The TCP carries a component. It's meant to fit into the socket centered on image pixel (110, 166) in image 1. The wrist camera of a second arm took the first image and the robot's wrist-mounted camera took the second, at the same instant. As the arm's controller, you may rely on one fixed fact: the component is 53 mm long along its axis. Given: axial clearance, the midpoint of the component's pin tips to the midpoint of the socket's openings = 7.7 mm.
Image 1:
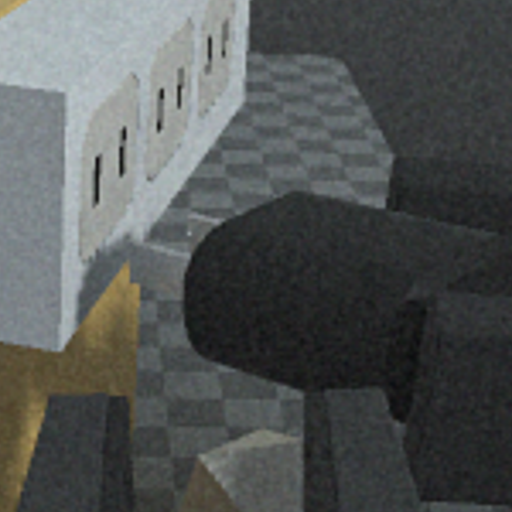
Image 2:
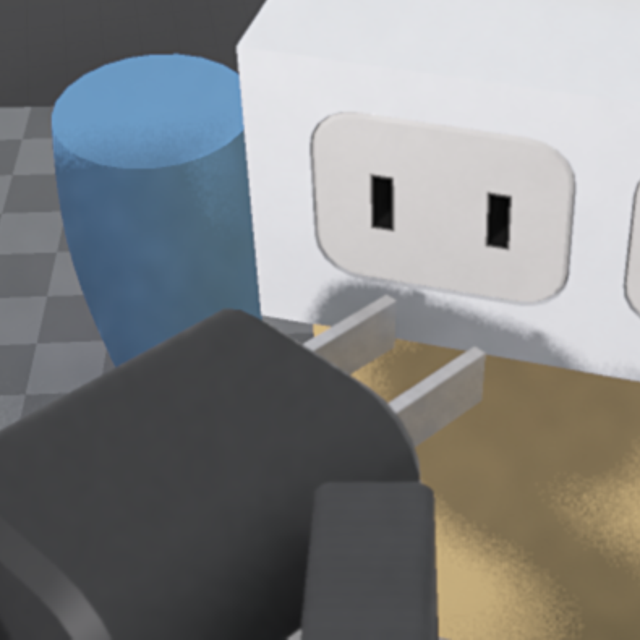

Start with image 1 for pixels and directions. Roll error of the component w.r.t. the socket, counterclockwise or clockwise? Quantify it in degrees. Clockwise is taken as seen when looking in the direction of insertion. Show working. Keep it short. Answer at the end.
Across its tip, its midline runs from (159, 226) to (162, 266)
Matched to the socket, that would run from (159, 226) to (161, 266)
So it's rolled about 1° counterclockwise
Answer: counterclockwise, 1°

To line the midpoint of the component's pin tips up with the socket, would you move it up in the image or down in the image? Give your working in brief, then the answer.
Tip at (160, 246), socket at (110, 166)
Gap along the axis ≈ 7.7 mm
Pushed straight in, it lands at (110, 239)
Its miss has a component of 71.8 px down in the image
Scale that way ≈ 6.86 px/mm
Offset = 71.8 / 6.86 = 10.5 mm
Answer: up

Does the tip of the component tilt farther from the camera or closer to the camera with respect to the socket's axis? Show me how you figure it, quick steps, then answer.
If it were straight, the component would be seen about 77° from end-on
It's seen about 49° from end-on
Its tail end leans 77 - 49 = 28° closer to the camera, so its tip points farther from the camera
Answer: farther

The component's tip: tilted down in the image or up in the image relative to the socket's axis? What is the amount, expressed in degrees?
up, 5°

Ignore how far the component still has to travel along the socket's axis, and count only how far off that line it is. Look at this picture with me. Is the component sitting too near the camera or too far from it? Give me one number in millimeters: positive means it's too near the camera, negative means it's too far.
-6.0 mm

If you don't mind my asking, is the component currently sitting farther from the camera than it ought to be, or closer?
farther
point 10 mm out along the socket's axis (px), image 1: (177, 175)
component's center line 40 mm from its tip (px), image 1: (383, 308)
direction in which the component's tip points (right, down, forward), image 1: [-0.75, -0.10, 0.65]
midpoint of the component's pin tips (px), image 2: (435, 345)
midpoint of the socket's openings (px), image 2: (440, 212)
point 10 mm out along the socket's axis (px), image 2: (416, 272)
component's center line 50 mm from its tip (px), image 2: (38, 601)
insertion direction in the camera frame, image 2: [0.23, -0.59, 0.77]
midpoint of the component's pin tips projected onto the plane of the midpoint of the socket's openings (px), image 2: (452, 298)

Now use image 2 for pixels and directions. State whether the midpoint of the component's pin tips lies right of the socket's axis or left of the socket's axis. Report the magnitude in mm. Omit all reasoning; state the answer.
right, 4.5 mm
